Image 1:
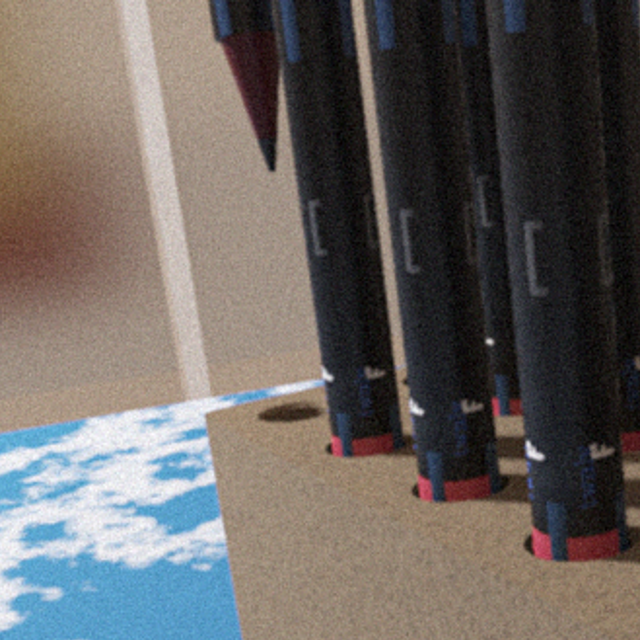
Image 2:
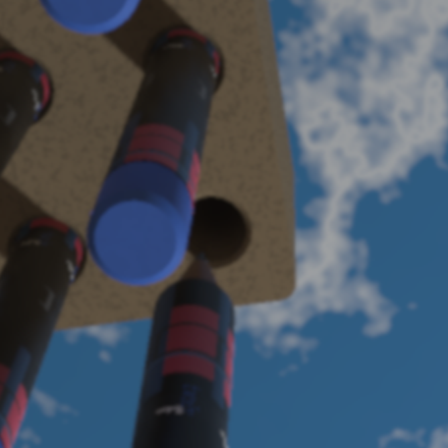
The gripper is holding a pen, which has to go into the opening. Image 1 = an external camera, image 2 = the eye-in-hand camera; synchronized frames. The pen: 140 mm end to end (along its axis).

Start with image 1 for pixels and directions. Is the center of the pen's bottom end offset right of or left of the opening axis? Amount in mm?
right, 2 mm

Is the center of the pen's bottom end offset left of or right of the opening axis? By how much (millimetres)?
right, 2 mm

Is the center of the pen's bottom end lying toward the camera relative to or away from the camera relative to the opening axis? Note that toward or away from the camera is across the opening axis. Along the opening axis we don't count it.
toward

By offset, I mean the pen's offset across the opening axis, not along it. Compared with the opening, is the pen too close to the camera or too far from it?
Too close

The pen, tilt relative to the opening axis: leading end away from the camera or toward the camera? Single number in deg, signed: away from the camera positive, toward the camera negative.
-5.6

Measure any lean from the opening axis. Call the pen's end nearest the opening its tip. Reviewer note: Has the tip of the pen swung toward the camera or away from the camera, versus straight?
The tip has swung 5.6° toward the camera.
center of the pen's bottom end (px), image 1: (272, 172)
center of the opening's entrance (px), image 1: (296, 411)
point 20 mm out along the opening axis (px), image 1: (279, 292)
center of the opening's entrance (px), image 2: (212, 230)
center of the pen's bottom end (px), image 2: (201, 256)
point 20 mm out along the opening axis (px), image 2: (206, 267)
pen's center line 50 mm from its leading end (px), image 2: (181, 425)
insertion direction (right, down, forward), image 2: [-0.07, -0.39, 0.92]
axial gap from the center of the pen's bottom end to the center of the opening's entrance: 40 mm
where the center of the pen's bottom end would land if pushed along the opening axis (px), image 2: (211, 184)
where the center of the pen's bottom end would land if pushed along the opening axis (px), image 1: (308, 421)

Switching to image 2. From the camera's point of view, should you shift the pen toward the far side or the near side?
The far side

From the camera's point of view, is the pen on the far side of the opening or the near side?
The near side
